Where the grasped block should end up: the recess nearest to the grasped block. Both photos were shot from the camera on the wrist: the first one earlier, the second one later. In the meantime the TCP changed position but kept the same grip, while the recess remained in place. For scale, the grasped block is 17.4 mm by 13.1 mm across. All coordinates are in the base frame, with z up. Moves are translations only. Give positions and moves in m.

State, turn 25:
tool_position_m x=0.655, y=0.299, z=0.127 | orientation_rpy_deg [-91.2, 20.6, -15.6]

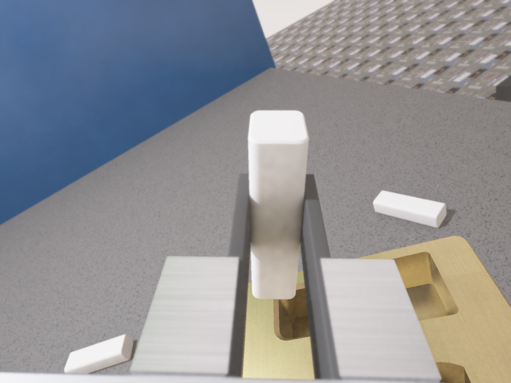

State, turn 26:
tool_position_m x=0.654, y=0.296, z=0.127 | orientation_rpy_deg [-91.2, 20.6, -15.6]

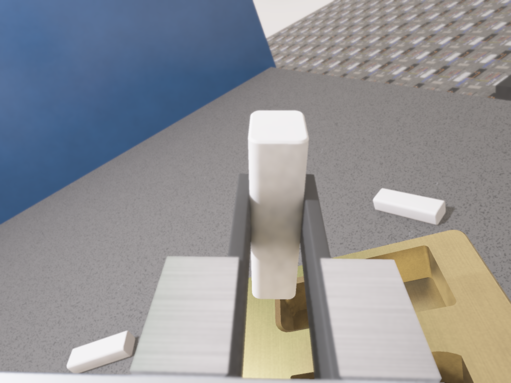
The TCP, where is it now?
x=0.654, y=0.296, z=0.127
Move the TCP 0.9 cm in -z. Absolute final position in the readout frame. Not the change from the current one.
x=0.654, y=0.296, z=0.118
